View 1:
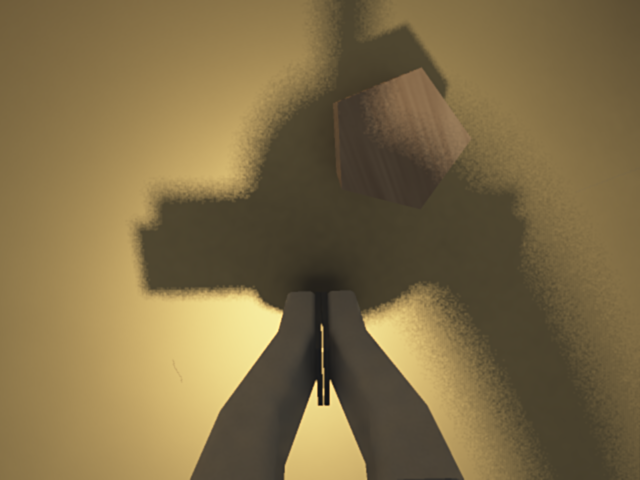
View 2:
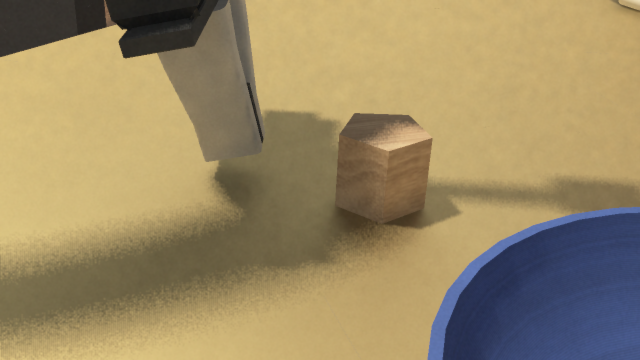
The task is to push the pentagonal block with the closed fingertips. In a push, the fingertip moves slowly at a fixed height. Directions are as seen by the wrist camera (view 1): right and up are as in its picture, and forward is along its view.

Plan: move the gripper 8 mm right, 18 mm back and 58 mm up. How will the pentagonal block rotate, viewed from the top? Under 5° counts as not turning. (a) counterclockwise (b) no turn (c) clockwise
c

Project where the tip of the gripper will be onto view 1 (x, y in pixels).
(350, 128)

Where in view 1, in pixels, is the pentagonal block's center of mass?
(388, 138)

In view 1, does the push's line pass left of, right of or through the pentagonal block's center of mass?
Left of it

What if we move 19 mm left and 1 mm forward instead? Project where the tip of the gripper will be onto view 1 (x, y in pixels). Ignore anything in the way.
(263, 318)

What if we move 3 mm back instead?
(321, 321)
